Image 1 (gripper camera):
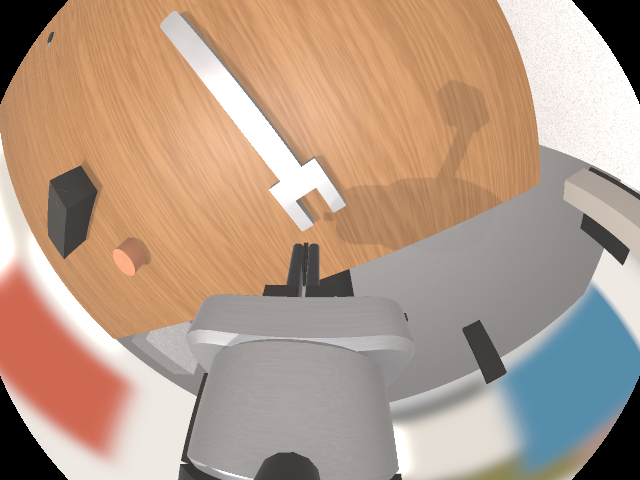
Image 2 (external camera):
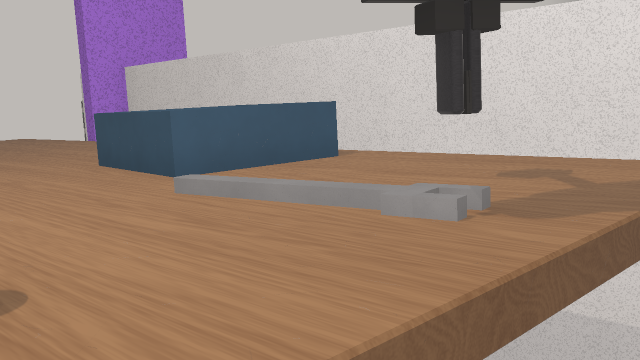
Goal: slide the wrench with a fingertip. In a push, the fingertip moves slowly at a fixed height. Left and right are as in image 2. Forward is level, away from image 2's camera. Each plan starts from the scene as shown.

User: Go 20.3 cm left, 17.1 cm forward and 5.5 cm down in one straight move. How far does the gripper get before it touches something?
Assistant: About 23.8 cm

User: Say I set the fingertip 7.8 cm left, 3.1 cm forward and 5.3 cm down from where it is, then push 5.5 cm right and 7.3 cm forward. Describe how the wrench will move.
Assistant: It slides, and turns counterclockwise by about 30° (seen from above).

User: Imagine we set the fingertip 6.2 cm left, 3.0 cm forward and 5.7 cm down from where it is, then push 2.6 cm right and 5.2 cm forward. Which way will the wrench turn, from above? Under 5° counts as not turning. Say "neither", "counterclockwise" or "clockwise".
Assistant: counterclockwise

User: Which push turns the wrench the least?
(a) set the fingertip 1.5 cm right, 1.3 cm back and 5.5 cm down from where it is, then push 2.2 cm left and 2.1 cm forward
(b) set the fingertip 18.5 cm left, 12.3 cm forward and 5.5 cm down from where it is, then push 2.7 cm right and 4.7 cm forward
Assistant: (a)
